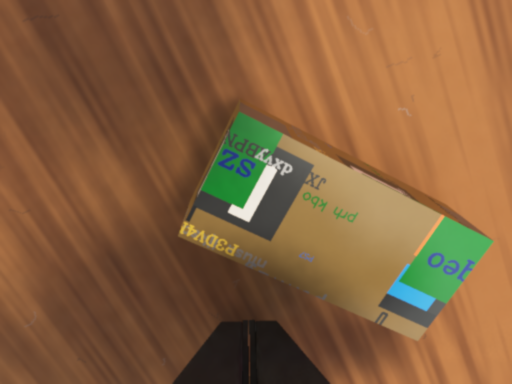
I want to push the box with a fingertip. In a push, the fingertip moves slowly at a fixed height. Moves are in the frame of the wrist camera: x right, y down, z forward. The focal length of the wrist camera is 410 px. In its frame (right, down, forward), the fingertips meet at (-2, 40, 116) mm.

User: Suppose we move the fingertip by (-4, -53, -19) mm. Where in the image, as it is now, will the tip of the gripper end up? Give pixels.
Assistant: (229, 140)

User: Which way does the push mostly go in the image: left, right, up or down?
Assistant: up

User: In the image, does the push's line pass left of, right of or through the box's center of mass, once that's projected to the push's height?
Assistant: Left of it

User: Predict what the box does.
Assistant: It slides, and turns clockwise by about 40° (seen from above).
